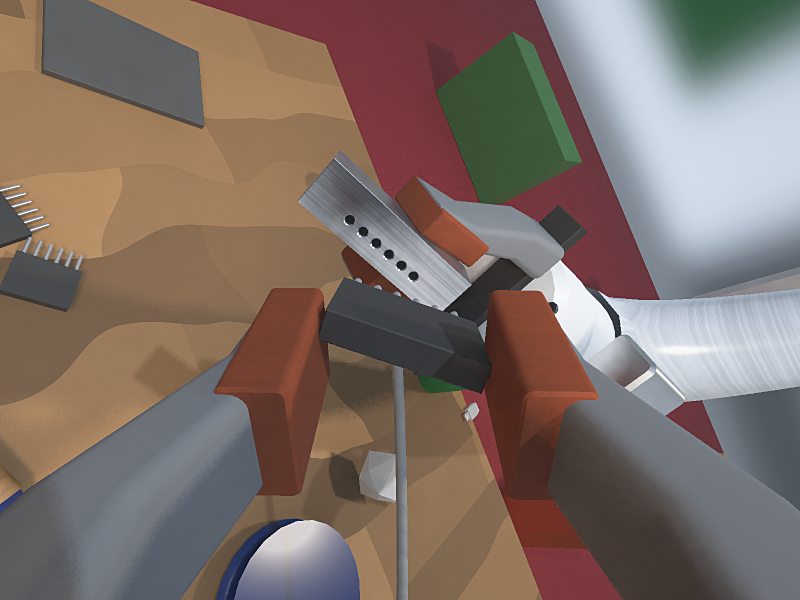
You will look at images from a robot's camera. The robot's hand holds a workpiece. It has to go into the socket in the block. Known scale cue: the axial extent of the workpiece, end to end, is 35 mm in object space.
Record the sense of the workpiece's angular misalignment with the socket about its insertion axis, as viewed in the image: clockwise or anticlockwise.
anticlockwise
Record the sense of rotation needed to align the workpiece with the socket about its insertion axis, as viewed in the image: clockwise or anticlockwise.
clockwise
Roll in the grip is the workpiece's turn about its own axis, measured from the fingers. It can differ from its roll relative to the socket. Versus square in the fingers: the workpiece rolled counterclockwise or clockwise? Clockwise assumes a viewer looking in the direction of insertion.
clockwise
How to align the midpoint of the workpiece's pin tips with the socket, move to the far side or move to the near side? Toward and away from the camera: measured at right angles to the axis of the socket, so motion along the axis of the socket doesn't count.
near side
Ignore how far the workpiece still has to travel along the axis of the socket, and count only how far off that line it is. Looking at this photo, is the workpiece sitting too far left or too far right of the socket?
It's sitting too far right.
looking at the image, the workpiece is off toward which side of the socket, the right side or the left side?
the right side
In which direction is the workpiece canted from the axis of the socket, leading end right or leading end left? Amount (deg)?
2° right
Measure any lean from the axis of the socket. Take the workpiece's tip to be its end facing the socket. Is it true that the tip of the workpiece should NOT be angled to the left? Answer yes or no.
no
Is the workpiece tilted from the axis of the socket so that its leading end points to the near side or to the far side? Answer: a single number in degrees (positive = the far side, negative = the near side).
10
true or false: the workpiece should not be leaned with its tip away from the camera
true
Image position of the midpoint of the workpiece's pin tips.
x=406, y=298
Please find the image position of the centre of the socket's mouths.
x=382, y=249
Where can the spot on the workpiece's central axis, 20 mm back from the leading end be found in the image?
x=405, y=324
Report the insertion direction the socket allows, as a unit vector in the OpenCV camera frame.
[-0.02, -0.43, 0.90]
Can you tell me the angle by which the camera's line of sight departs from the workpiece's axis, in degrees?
16
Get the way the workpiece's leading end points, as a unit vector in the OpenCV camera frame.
[0.02, -0.28, 0.96]
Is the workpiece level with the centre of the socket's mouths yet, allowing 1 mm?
no
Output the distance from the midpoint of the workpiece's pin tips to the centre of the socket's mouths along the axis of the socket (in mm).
24.5
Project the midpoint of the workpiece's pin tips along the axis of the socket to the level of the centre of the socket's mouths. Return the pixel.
x=403, y=263
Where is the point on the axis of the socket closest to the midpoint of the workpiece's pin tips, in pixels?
x=381, y=282
